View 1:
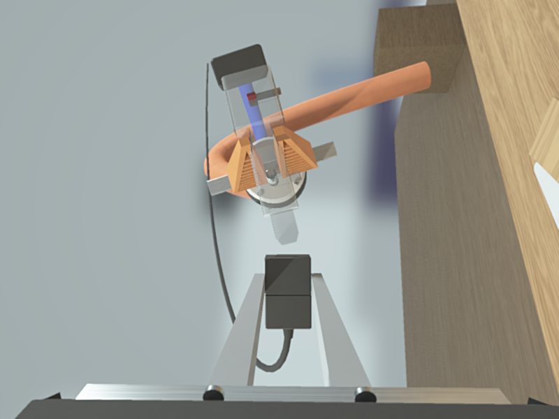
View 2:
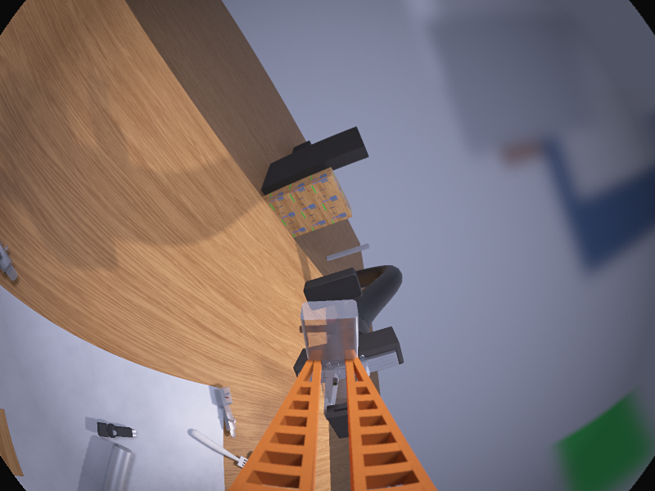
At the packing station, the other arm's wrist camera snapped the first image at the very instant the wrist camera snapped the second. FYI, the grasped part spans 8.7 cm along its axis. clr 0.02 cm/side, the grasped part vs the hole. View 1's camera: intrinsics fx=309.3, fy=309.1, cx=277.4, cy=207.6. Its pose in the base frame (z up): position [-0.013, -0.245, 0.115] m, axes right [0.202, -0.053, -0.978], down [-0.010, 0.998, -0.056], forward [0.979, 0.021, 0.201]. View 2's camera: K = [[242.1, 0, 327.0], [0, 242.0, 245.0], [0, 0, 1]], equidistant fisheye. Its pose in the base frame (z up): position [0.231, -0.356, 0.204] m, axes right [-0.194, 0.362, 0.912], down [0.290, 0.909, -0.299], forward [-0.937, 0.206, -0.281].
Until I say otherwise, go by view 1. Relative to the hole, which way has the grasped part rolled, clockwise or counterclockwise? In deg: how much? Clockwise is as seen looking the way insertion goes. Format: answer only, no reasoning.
Clockwise, 1°

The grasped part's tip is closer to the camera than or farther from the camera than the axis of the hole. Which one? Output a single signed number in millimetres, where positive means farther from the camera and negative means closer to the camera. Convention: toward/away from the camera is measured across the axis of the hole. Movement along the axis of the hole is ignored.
-1

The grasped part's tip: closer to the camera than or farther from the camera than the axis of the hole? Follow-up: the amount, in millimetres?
Closer, 1 mm

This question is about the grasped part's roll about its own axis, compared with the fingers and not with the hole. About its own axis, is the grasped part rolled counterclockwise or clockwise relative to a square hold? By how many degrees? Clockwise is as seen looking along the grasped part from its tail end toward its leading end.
0°

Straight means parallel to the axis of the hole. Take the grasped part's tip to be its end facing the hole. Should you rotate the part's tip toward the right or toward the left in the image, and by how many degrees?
Toward the left, 14°

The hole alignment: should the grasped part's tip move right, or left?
Left

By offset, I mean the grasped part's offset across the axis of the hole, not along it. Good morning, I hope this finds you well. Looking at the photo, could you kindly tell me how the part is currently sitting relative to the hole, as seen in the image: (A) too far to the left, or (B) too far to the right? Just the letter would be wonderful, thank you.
B

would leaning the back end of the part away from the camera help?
no

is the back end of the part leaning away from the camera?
yes
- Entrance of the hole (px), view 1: (287, 256)
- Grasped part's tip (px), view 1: (289, 243)
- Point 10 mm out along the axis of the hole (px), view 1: (287, 234)
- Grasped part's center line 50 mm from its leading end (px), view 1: (264, 144)
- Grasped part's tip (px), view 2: (337, 403)
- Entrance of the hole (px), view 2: (340, 409)
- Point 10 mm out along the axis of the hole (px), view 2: (336, 401)
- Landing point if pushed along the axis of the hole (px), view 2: (339, 408)
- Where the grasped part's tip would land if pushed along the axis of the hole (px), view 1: (289, 256)
